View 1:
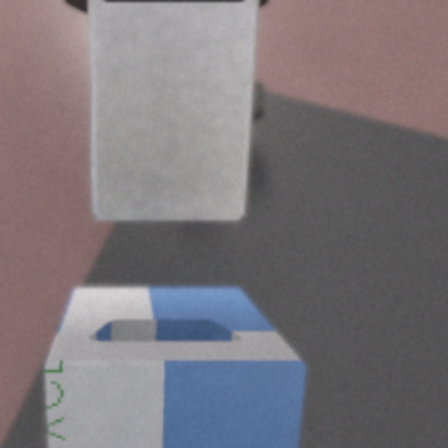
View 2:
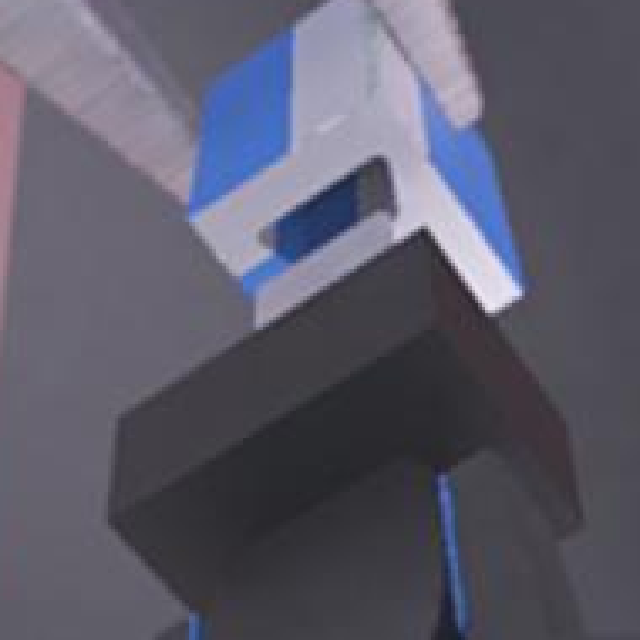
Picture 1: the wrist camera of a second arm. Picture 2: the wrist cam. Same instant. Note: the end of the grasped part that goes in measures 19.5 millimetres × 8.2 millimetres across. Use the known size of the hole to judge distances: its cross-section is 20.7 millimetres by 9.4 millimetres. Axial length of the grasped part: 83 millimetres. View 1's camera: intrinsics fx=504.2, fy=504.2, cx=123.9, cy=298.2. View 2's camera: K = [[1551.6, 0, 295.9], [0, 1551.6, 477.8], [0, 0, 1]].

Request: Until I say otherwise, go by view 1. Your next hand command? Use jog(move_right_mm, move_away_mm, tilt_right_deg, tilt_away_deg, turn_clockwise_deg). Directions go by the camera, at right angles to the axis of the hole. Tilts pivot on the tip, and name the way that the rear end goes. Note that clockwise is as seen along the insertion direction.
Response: jog(0.0, 0.0, 0, 0, 0)
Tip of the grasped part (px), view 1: [166, 216]
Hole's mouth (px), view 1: [163, 329]
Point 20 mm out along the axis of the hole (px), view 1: [167, 185]
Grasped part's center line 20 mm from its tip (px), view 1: [169, 52]
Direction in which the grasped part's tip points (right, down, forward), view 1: [0.00, 0.96, 0.27]
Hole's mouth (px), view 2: [335, 220]
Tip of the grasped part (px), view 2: [337, 272]
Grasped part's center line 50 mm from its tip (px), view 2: [344, 495]
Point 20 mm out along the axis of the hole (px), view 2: [337, 287]
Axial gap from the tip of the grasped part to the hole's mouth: 15.9 mm
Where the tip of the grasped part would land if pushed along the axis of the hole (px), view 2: [335, 220]
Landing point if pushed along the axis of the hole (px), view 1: [163, 329]
